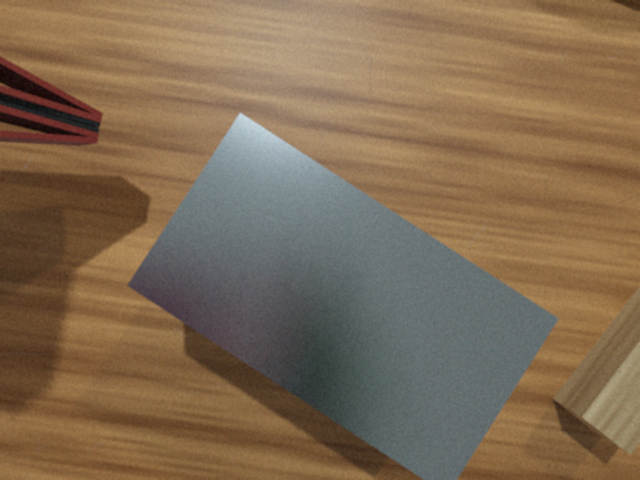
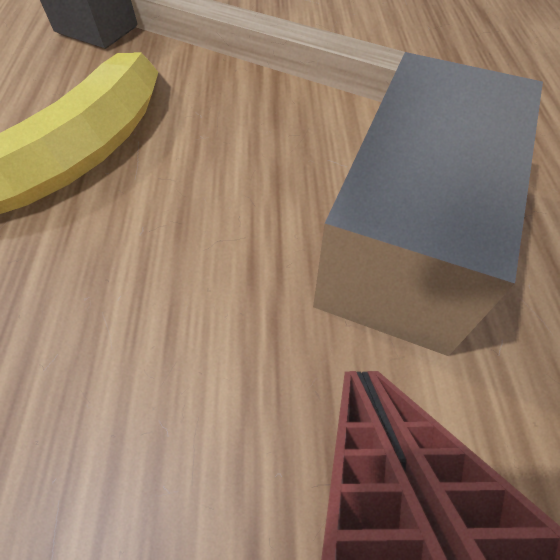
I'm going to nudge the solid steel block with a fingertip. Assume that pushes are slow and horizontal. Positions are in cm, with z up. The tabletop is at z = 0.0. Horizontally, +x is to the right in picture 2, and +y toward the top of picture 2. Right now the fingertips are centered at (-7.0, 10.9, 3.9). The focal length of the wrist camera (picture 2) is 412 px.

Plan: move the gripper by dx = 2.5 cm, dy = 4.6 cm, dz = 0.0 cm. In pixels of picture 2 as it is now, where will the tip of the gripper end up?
(417, 269)

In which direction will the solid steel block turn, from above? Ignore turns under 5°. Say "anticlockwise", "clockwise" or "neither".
neither

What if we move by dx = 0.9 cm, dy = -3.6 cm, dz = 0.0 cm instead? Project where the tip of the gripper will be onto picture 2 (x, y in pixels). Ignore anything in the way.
(408, 538)

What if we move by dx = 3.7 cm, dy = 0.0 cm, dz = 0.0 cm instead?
(482, 397)
